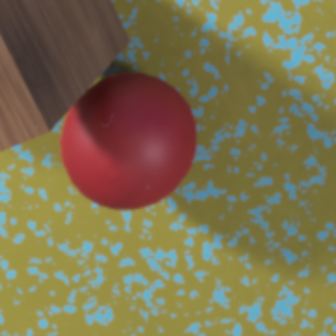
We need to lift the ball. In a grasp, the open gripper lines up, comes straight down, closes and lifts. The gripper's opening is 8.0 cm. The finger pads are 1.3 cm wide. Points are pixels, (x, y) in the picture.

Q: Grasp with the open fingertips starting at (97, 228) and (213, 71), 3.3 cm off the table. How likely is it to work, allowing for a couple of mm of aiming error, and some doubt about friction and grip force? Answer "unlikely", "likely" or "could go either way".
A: could go either way
